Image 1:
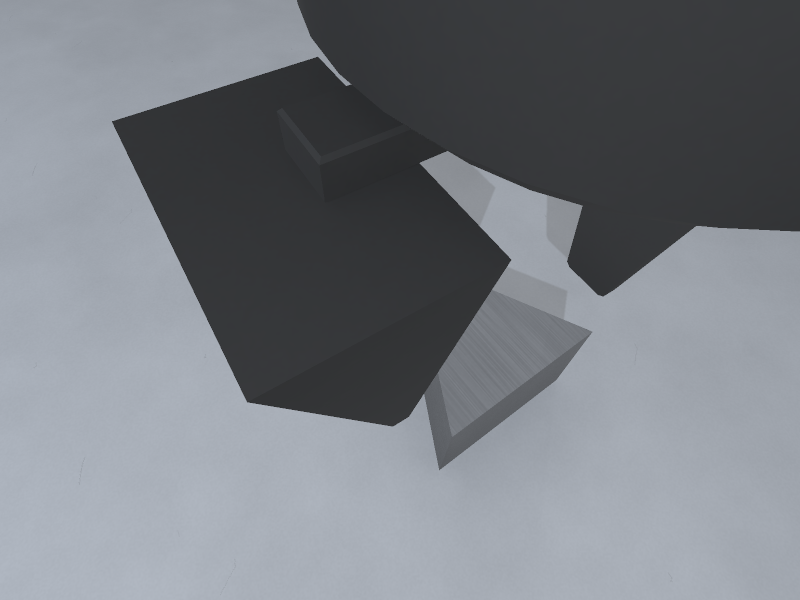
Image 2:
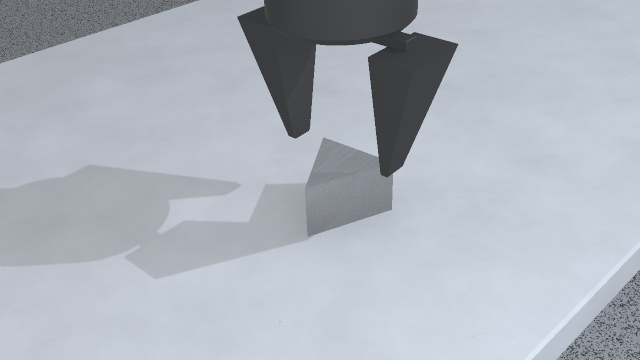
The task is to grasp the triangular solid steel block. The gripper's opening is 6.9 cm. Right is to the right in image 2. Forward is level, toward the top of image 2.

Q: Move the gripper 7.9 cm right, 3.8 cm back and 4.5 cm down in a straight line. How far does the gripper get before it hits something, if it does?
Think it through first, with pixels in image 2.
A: Path of the gripper's tip: (343, 152) to (475, 244)
Height above the table: 4.2 cm to -0.4 cm
After 1.3 cm, a finger hits the triangular solid steel block at (320, 145).
Answer: About 1.3 cm
